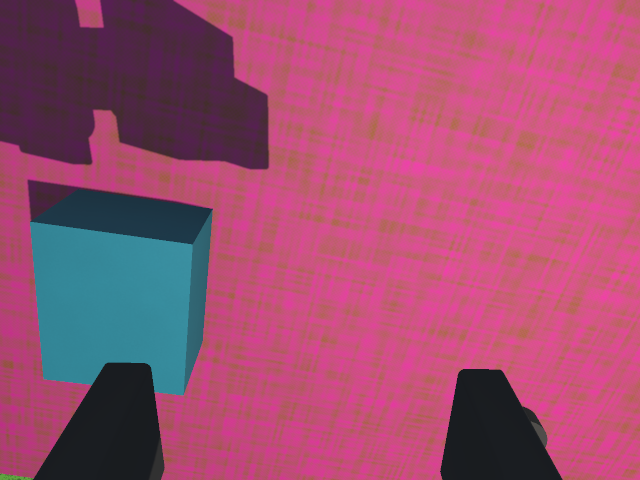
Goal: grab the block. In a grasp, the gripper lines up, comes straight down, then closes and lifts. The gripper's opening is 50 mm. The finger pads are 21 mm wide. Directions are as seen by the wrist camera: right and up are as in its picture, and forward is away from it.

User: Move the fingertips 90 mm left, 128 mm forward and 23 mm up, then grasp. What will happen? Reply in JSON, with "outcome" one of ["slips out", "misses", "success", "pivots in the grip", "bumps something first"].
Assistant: {"outcome": "bumps something first"}

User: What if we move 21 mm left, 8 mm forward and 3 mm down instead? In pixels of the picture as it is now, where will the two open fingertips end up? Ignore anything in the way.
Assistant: (63, 419) and (327, 423)

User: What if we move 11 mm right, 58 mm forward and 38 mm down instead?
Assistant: (262, 475) and (431, 477)

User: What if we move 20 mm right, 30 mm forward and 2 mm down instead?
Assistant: (288, 377) and (498, 381)

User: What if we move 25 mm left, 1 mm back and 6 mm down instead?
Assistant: (13, 456) and (307, 460)

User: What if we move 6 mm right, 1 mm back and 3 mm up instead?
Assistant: (189, 405) and (482, 409)

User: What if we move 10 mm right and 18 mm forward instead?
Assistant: (237, 386) and (473, 390)
